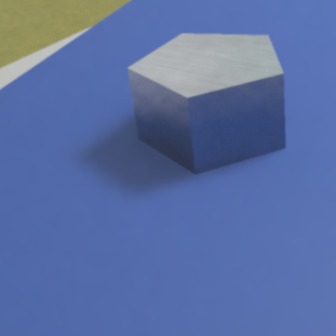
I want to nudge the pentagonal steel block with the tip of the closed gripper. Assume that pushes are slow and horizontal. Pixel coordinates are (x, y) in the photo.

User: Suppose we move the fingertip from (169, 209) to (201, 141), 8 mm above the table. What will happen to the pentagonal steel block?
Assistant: It slides along with almost no turn.
